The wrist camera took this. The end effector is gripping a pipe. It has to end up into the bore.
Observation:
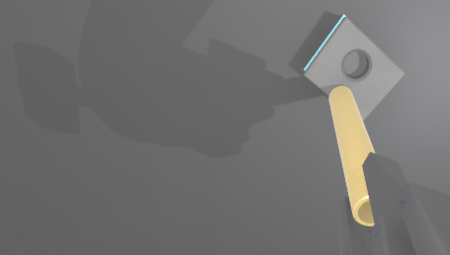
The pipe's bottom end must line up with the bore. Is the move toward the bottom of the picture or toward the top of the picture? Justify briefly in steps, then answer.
Leading end at (340,98), bore at (356,66)
Gap along the axis ≈ 3.9 mm
Pushed straight in, it lands at (340,97)
Its miss has a component of 31.1 px toward the bottom of the picture
Scale that way ≈ 1.38 px/mm
Offset = 31.1 / 1.38 = 22.5 mm
Final answer: Up
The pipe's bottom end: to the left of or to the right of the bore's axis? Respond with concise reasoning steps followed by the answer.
Leading end at (340,98), bore at (356,66)
Gap along the axis ≈ 3.9 mm
Pushed straight in, it lands at (340,97)
Its miss has a component of 14.2 px to the left
Scale that way ≈ 1.31 px/mm
Offset = 14.2 / 1.31 = 10.8 mm
Final answer: Left
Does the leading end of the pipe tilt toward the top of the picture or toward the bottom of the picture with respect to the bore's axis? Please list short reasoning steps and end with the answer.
Leading end at (340,98)
50 mm back along its center line: (349,127)
If it were straight, that would be at (344,115)
The difference has a component of 11.5 px toward the bottom of the picture
At about 1.55 px/mm, that's 11.5 / 1.55 = 7.4 mm
Its tail end leans asin(7.4 / 50) = 9° that way, so its leading end points toward the top of the picture
Final answer: Up
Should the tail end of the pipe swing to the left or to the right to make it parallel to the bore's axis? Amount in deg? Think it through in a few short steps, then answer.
Leading end at (340,98)
50 mm back along its center line: (349,127)
If it were straight, that would be at (344,115)
The difference has a component of 5.6 px to the right
At about 1.58 px/mm, that's 5.6 / 1.58 = 3.5 mm
Its tail end leans asin(3.5 / 50) = 4° that way, so its leading end points to the left
Final answer: Left, 4 deg
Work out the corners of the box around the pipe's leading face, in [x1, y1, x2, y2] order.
[328, 86, 352, 109]
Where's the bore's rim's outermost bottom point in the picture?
(355,79)
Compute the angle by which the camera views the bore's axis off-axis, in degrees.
9 deg
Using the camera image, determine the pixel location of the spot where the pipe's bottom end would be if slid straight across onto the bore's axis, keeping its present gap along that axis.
(357,66)
